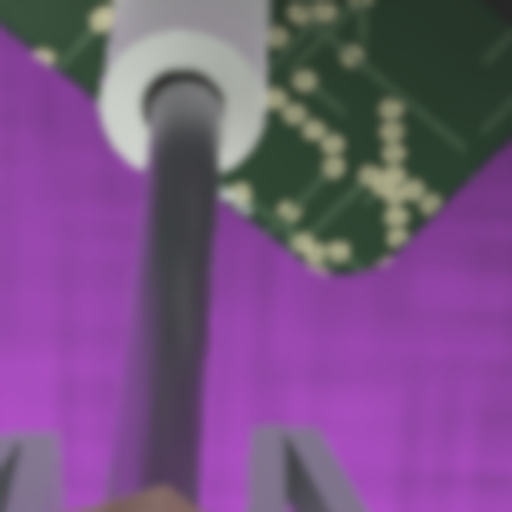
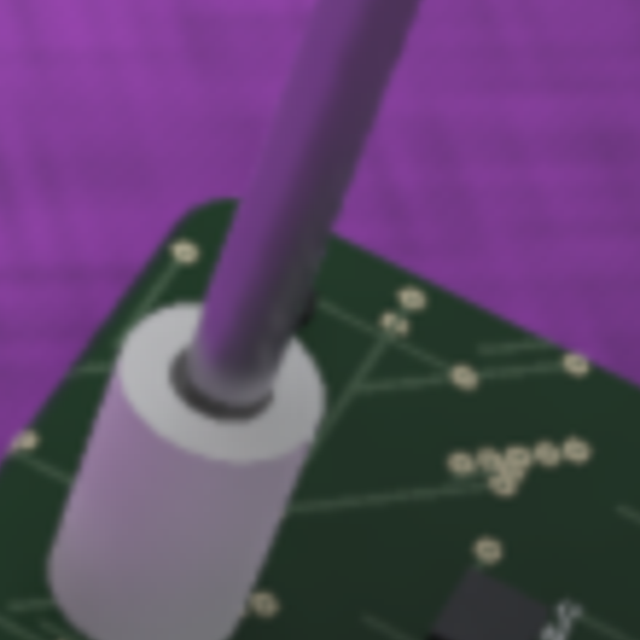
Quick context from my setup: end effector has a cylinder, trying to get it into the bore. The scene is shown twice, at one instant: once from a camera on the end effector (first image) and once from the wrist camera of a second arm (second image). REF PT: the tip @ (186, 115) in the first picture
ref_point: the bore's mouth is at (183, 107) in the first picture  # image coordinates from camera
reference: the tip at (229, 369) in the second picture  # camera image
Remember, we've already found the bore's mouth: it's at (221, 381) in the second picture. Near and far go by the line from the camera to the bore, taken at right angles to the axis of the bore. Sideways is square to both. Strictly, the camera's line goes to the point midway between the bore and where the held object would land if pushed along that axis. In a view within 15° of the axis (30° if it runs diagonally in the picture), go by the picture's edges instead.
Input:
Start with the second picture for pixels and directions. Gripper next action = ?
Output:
It's lined up and straight, so push it straight in.
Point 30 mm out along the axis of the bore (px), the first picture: (160, 337)
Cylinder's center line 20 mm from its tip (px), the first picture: (173, 263)
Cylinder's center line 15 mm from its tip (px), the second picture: (305, 167)
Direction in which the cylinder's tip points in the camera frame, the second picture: [-0.08, 0.66, 0.75]
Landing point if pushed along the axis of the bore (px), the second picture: (223, 386)
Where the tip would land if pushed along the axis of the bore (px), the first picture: (187, 106)
